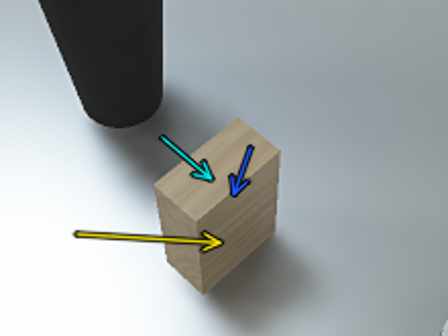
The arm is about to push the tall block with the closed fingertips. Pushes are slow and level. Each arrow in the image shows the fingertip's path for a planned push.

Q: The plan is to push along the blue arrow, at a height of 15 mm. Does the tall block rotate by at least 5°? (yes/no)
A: no
